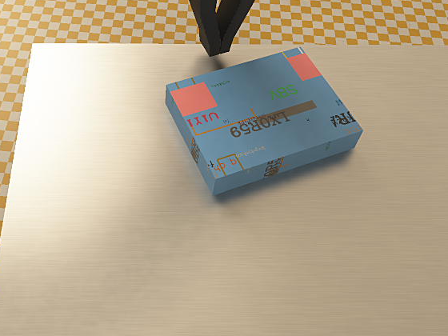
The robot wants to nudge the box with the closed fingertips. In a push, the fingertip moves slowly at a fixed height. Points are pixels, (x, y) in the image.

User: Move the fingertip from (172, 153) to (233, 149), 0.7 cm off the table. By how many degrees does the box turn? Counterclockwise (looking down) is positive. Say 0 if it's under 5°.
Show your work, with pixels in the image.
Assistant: In the image, it goes mostly right.
The center of mass is at (259, 116).
The push's line passes below the center of mass.
Pushing right, below the center of mass, turns it counterclockwise.
Answer: 9
